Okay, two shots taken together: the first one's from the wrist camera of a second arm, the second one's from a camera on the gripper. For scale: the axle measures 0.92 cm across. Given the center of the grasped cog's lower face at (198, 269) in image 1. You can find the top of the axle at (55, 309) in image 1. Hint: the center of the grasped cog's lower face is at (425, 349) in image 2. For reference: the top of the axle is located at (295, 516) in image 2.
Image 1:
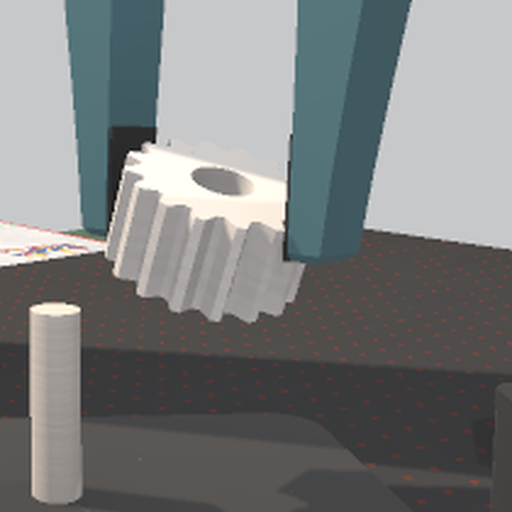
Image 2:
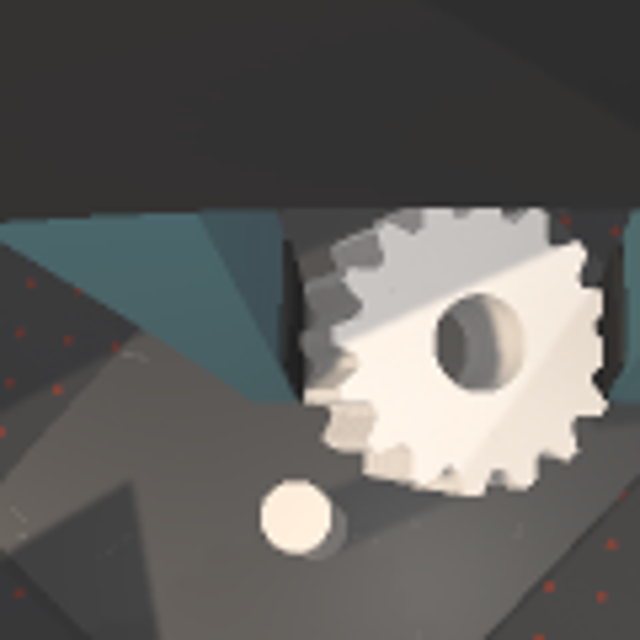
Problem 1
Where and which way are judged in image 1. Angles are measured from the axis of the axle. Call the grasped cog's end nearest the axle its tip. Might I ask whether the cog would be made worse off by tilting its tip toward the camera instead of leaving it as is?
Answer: No
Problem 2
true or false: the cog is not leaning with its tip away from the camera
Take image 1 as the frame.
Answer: false
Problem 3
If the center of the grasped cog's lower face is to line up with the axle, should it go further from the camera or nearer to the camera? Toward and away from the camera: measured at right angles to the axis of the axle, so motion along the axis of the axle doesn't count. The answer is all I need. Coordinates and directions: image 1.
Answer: Nearer
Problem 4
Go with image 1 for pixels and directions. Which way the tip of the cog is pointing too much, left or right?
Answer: It points too much to the left.
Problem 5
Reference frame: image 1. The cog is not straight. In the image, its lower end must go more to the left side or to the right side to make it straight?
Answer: right
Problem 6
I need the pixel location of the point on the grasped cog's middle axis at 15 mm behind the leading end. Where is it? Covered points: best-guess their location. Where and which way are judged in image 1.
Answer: (218, 197)
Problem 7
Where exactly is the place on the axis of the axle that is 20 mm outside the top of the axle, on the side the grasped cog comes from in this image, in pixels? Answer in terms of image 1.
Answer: (54, 201)
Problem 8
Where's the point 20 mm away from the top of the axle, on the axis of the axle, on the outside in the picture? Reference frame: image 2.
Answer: (279, 507)
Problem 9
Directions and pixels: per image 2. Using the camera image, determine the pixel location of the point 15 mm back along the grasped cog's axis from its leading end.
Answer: (470, 344)
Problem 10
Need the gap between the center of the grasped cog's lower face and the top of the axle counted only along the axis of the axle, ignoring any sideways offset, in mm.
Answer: 6 mm
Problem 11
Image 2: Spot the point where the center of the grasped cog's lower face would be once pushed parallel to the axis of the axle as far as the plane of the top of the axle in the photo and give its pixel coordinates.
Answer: (425, 358)
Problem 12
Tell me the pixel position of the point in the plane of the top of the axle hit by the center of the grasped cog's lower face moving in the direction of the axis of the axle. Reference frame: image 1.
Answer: (197, 303)
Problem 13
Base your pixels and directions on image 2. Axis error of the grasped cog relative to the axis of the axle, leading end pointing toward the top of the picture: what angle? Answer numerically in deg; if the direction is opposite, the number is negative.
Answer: 7.2
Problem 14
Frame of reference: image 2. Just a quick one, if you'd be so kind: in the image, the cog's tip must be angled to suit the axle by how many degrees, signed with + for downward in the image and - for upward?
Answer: +7.2°
